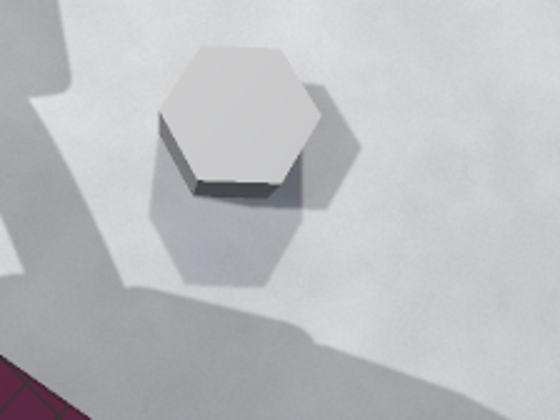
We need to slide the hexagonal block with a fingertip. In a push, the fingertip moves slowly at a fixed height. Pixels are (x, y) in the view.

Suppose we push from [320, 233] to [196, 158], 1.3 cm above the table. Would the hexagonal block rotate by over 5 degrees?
Yes
